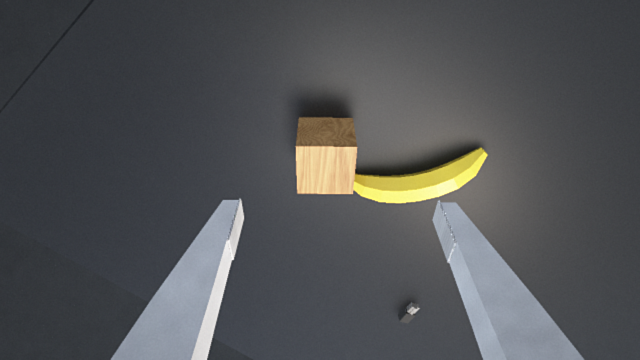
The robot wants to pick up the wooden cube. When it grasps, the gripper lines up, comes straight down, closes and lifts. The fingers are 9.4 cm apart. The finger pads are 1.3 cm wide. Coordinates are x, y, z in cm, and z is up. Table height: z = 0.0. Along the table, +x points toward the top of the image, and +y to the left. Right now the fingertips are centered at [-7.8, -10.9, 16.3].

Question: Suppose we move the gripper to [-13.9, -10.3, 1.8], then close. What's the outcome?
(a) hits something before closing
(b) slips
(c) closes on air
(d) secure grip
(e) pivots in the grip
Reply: d
